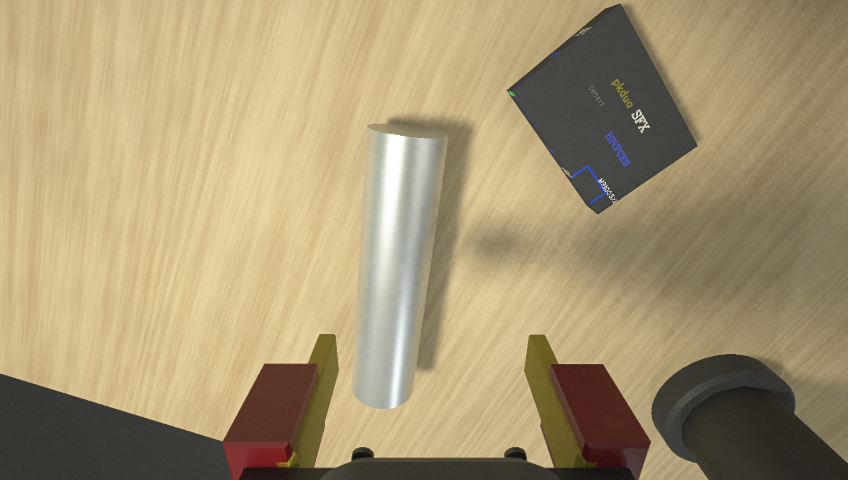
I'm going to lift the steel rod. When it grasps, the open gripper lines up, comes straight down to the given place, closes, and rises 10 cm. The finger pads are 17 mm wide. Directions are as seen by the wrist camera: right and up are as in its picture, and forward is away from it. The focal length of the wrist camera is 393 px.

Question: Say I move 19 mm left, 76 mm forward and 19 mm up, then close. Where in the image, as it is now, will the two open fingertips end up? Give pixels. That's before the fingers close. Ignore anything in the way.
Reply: (334, 277) and (456, 278)

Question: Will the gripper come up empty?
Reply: Yes

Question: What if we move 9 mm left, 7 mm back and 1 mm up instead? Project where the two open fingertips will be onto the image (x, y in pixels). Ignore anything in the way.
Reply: (308, 352) and (505, 352)

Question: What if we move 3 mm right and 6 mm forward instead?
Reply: (348, 346) and (528, 346)
